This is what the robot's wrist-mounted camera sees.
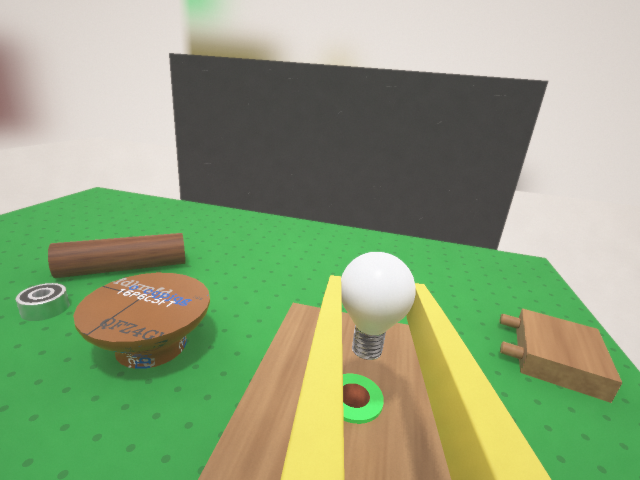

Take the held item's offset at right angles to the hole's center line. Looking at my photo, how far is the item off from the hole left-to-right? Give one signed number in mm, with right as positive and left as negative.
+2 mm
